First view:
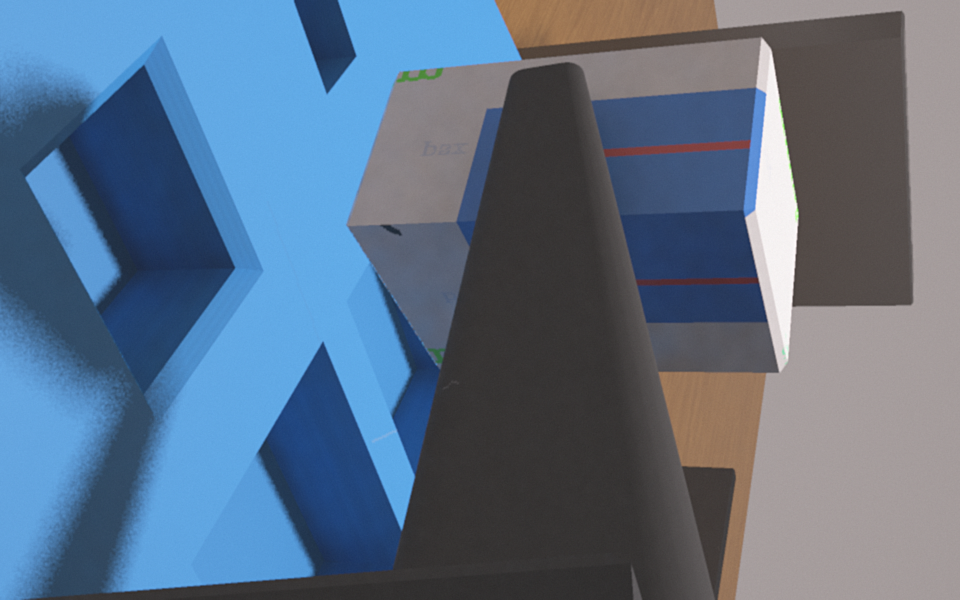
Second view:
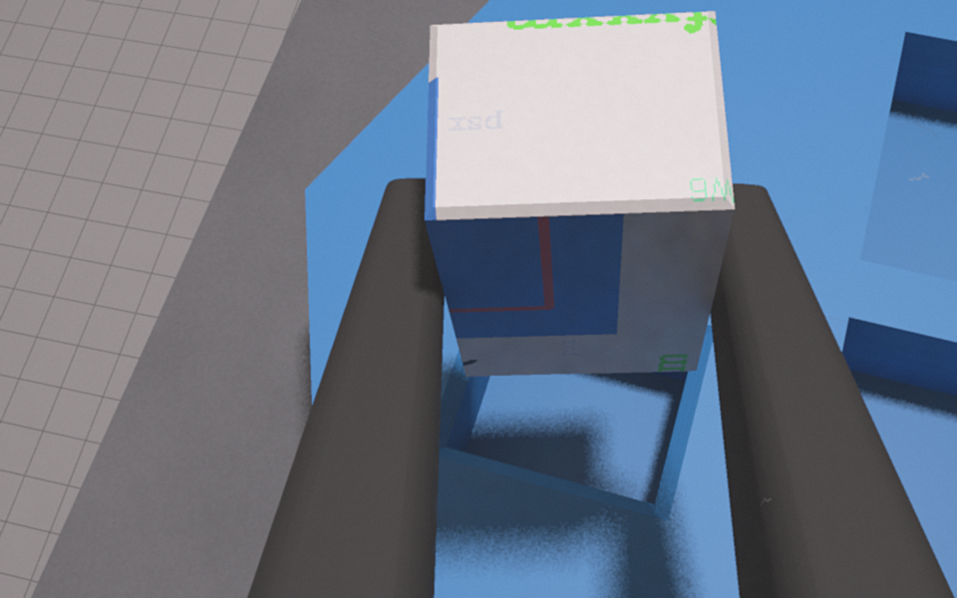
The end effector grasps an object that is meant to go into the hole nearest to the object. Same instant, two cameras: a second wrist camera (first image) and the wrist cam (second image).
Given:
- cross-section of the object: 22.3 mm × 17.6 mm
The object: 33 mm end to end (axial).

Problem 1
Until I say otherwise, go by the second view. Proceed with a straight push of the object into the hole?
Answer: Not yet. Turn the object 16.9° clockwise, as seen from its back end. Then slide it straight in.
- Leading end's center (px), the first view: [413, 226]
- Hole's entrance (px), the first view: [160, 228]
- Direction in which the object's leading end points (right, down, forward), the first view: [-0.93, 0.01, 0.37]
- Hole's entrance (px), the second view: [571, 389]
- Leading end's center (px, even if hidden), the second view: [577, 294]
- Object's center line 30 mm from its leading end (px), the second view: [574, 131]
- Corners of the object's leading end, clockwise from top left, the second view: [474, 227], [677, 220], [688, 367], [473, 372]
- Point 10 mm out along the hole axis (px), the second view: [570, 358]
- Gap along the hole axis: 28 mm
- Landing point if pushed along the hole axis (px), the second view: [579, 391]
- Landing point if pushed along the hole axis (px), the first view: [164, 235]
